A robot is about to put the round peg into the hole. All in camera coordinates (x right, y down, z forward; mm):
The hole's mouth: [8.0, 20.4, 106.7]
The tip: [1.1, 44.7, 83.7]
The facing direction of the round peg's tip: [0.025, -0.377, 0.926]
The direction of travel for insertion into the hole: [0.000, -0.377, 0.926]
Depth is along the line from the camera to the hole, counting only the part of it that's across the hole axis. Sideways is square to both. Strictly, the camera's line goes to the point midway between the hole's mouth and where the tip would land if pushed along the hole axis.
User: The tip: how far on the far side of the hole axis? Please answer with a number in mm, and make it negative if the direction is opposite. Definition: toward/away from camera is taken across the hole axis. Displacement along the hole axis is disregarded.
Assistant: 13

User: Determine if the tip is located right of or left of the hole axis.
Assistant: Left

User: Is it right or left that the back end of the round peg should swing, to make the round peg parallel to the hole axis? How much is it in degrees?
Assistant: Right, 1°
